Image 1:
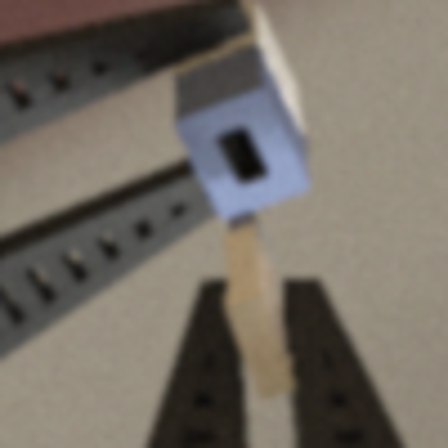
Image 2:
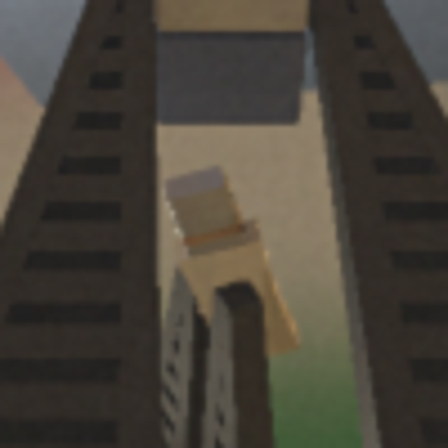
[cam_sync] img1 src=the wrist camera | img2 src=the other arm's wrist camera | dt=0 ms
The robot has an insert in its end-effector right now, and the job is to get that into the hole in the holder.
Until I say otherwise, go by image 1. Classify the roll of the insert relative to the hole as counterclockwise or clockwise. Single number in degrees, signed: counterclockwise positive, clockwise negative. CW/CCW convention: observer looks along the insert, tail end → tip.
-4
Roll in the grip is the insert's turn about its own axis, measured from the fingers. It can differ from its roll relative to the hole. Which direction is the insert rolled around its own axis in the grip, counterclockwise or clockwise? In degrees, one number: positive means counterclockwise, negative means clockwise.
20
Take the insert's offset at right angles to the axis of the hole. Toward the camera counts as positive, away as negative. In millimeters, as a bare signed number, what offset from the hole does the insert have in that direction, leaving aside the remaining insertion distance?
-3.3
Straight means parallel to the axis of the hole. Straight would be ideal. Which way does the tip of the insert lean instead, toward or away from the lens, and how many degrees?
Away from the lens, 17°
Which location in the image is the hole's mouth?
(242, 156)
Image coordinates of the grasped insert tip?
(250, 240)
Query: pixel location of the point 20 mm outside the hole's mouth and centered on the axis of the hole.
(249, 252)
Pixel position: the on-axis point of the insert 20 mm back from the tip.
(256, 300)
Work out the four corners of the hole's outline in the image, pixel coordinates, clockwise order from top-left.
(216, 137), (244, 126), (268, 175), (240, 185)
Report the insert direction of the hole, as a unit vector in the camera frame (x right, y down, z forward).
[-0.01, -0.60, 0.80]
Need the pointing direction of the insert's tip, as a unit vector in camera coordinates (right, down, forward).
[0.01, -0.34, 0.94]
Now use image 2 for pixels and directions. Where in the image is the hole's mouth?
(224, 89)
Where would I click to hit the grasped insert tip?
(194, 182)
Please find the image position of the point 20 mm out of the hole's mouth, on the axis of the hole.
(219, 220)
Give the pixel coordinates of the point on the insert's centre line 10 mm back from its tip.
(215, 235)
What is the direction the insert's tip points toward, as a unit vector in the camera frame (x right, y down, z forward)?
[-0.28, -0.73, -0.62]
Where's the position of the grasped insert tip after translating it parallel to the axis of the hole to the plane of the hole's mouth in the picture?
(196, 94)
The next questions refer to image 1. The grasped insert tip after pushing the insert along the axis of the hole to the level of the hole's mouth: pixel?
(245, 178)
